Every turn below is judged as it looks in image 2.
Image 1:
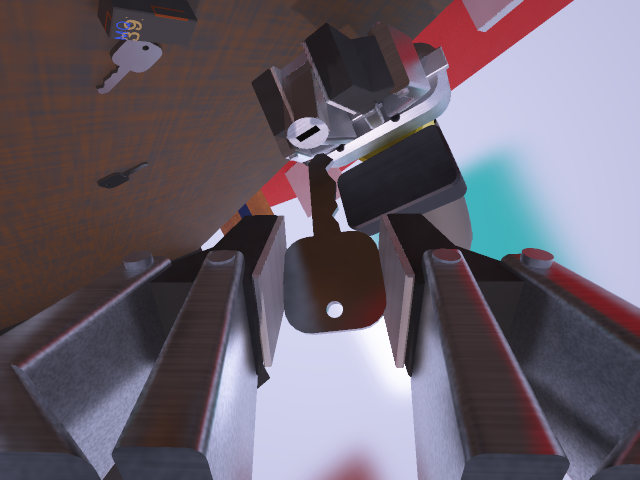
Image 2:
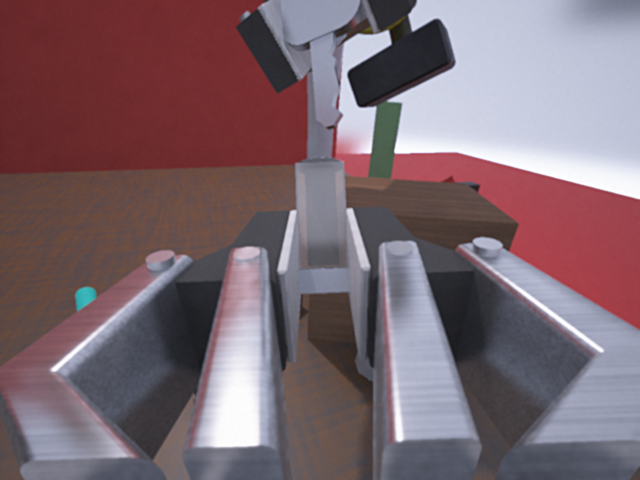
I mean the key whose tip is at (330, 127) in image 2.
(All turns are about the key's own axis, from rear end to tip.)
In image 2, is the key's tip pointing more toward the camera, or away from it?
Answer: toward

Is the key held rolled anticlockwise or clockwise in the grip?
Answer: clockwise
